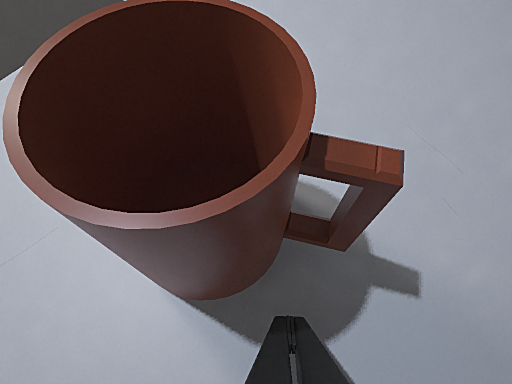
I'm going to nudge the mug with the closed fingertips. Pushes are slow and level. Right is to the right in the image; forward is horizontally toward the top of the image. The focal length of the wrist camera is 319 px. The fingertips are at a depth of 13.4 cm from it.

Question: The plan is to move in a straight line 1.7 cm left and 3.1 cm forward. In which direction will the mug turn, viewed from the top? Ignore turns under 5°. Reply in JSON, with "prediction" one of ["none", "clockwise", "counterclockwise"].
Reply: {"prediction": "none"}
